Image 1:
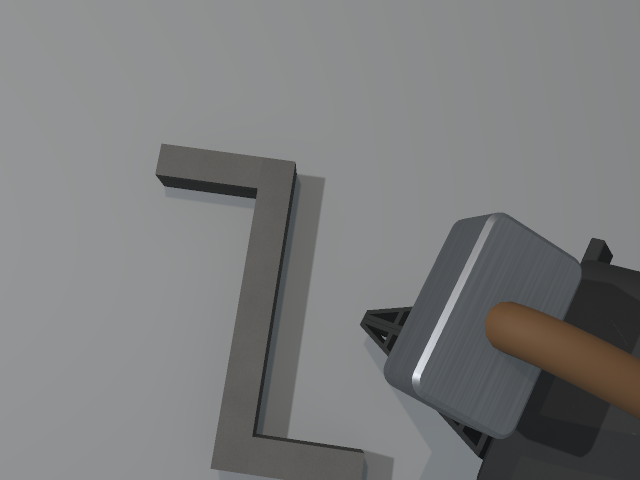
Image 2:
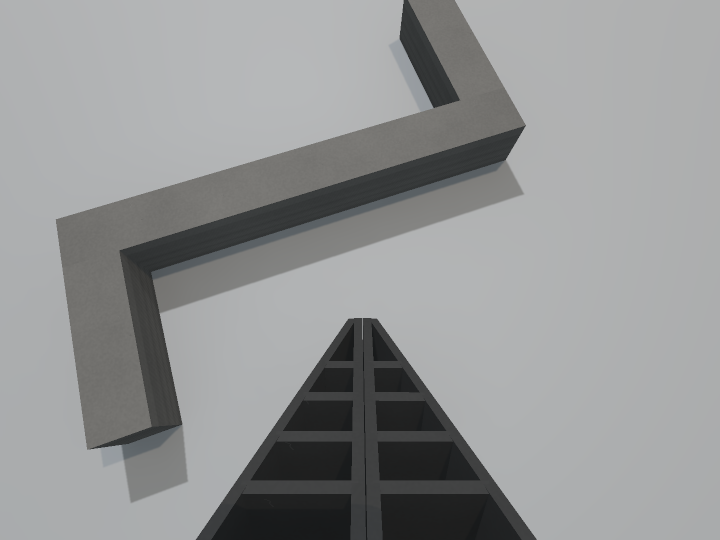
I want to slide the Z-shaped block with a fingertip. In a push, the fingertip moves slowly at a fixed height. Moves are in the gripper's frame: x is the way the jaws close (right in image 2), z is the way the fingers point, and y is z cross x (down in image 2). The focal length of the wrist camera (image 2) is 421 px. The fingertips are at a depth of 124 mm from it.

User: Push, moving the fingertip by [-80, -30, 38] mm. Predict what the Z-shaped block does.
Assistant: It slides, and turns clockwise by about 15° (seen from above).

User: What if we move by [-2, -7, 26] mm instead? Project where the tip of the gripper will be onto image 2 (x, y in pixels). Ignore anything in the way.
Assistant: [356, 270]
